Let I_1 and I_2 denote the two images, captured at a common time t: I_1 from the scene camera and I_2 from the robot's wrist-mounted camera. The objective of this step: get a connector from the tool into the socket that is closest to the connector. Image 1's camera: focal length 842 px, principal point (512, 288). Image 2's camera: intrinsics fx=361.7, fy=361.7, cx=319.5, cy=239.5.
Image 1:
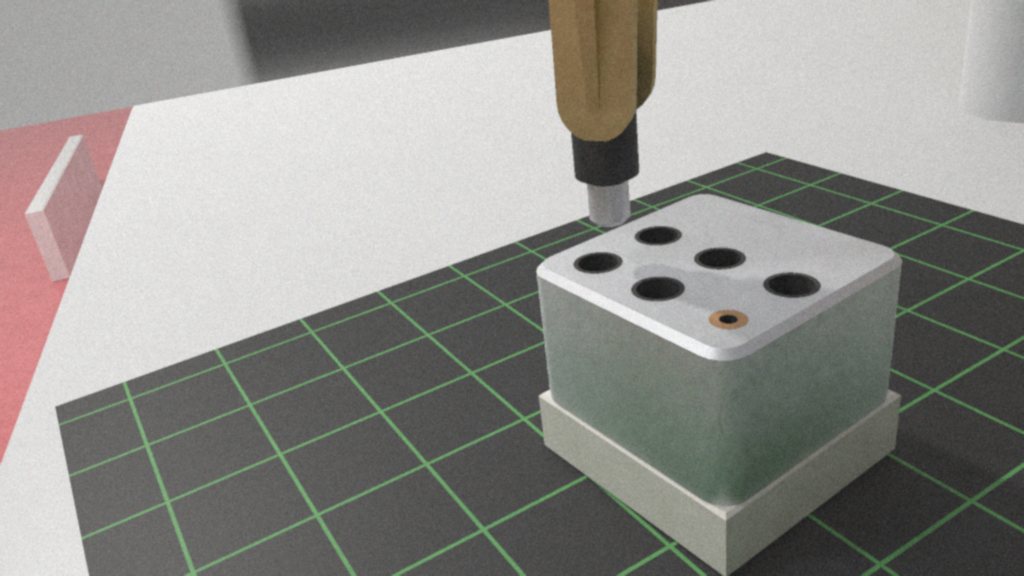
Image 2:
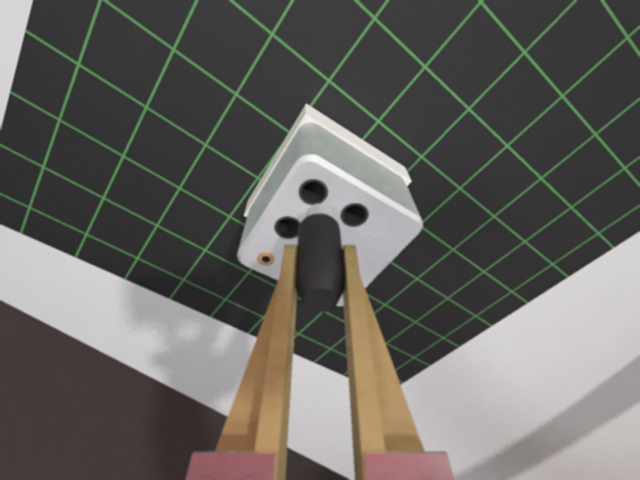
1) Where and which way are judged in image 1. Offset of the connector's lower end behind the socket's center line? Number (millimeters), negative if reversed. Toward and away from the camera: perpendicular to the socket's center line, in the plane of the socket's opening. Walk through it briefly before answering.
Image 1: leading end at (610, 221), socket at (597, 262)
Image 2: leading end at (318, 212), socket at (313, 192)
Let g be the gap along the axis, d the offset away from image 1's camera, and s the offset to the right in image 1
s ≈ 4.2 mm
In image 1 it looks 11.1 mm out along the axis: 0.9 g + 0.44 d = 11.1
In image 2 it looks 2.3 mm across the axis (right is positive): 0.95 d + 0.3 s = 2.3
Solving: g = 11.8 mm, d = 1.1 mm
Answer: 1.1

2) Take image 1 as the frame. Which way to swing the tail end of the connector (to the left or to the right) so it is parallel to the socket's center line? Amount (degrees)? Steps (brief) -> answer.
Leading end at (610, 221)
20 mm back along its center line: (605, 151)
If it were straight, that would be at (605, 151)
The difference has a component of 0.1 px to the left
At about 3.82 px/mm, that's 0.1 / 3.82 = 0.0 mm
Its tail end leans asin(0.0 / 20) = 0° that way
Answer: 0°
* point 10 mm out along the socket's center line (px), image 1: (595, 230)
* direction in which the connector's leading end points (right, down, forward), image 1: [0.12, 0.88, 0.46]
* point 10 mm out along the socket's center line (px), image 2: (313, 203)
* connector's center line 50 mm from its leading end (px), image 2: (320, 293)
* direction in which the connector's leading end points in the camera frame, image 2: [-0.02, -0.60, 0.80]
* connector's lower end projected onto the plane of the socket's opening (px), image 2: (318, 199)
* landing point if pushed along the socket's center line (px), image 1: (612, 259)

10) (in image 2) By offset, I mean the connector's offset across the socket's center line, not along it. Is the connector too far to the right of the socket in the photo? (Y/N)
Y

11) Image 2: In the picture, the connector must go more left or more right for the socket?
More left
